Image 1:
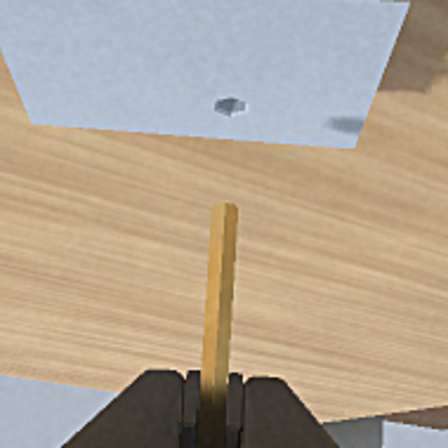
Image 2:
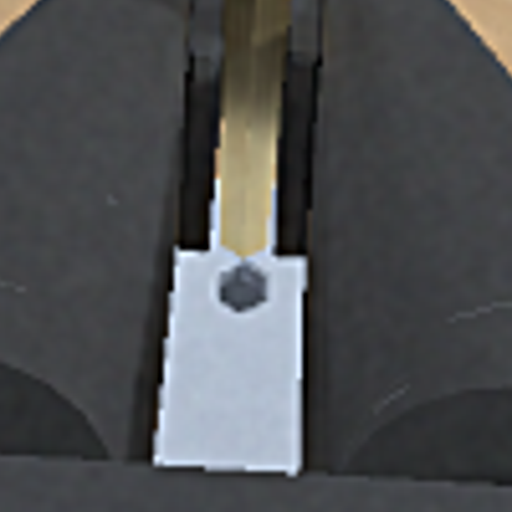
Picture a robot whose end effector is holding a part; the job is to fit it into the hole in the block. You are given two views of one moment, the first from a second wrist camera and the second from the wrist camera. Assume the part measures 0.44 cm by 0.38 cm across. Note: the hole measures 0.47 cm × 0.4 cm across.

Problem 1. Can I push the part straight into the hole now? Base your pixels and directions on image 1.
Yes. It's lined up and straight, so guide it straight in.
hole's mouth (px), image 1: [231, 107]
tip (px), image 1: [225, 206]
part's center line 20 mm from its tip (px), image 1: [216, 343]
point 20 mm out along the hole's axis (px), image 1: [222, 240]
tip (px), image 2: [244, 234]
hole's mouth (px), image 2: [240, 286]
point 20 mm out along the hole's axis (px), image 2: [245, 214]
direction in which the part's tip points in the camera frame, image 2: [-0.05, 0.37, 0.93]
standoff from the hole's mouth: 15.0 mm
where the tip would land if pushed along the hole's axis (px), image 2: [240, 286]
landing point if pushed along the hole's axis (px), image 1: [231, 107]
